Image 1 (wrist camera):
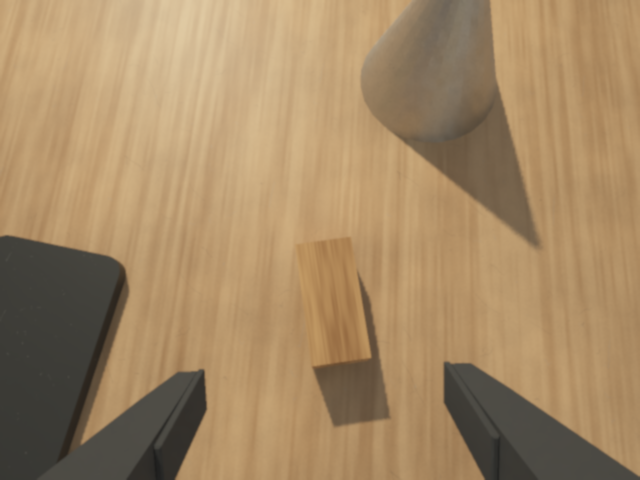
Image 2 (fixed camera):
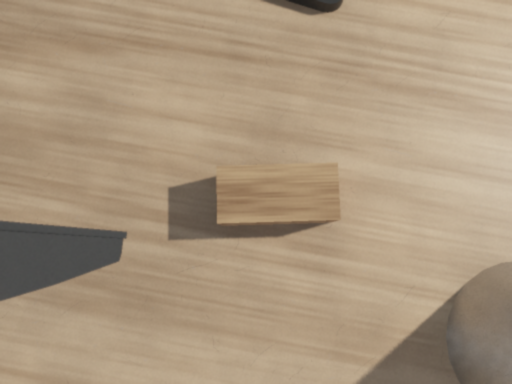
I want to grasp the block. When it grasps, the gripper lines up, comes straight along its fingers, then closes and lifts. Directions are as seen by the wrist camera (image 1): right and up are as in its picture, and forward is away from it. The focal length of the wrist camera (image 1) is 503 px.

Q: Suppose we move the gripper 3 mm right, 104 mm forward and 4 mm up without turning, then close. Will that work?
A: No
